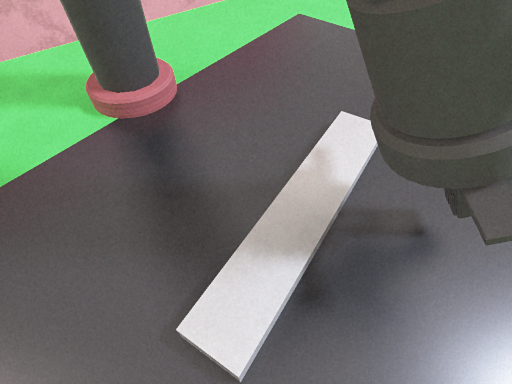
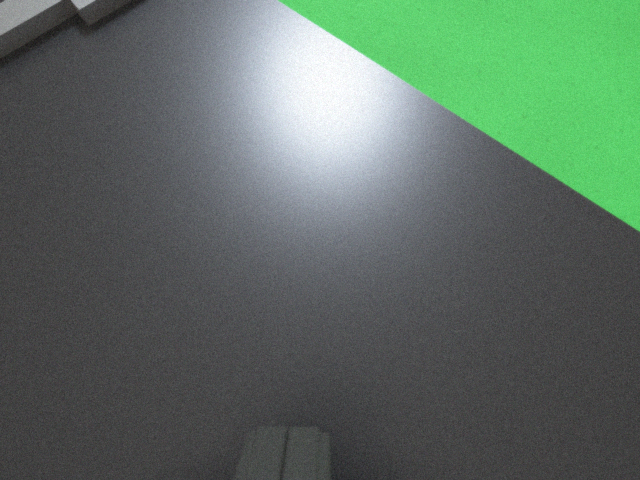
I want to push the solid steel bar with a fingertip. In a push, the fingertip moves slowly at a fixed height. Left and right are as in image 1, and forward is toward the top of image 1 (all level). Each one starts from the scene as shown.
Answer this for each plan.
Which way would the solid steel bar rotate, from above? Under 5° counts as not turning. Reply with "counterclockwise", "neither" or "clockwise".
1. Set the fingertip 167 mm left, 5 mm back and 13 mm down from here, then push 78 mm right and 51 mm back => counterclockwise
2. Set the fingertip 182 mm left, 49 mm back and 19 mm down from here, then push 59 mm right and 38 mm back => counterclockwise
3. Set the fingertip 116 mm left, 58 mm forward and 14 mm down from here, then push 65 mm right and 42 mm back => clockwise
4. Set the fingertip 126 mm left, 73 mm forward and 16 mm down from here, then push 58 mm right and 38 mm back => clockwise
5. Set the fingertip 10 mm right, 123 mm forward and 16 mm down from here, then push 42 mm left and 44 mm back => neither
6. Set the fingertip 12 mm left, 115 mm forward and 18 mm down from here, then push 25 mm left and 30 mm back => neither
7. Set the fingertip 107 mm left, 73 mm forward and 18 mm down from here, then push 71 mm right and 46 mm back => clockwise
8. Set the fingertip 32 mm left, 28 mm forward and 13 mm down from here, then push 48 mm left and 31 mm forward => counterclockwise
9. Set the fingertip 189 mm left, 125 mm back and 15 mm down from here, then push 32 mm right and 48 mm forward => neither
